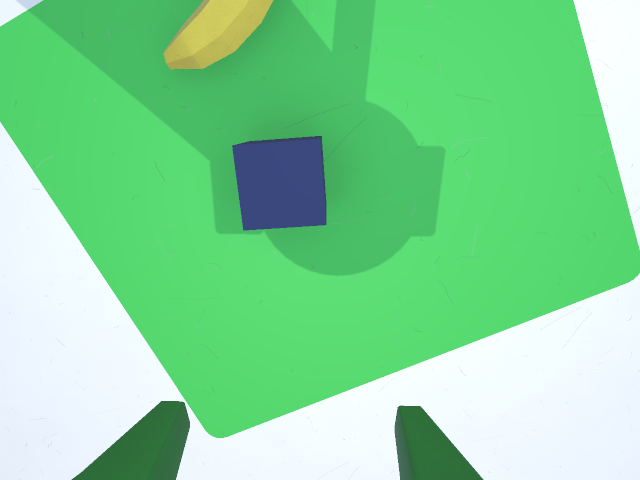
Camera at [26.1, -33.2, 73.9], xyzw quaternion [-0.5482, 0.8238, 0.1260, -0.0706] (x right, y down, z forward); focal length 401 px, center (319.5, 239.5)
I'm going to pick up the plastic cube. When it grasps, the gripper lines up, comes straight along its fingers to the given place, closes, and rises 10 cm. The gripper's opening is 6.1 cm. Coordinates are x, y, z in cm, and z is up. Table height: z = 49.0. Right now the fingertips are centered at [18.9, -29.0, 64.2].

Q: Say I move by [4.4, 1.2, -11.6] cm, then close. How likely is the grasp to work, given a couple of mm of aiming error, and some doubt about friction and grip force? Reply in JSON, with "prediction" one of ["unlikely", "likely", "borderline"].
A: {"prediction": "unlikely"}

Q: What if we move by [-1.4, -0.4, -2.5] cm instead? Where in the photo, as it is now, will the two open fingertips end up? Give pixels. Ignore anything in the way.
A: [239, 392] and [409, 395]

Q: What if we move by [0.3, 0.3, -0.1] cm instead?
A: [176, 407] and [384, 411]

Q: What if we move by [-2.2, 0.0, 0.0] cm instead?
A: [220, 467] and [420, 471]
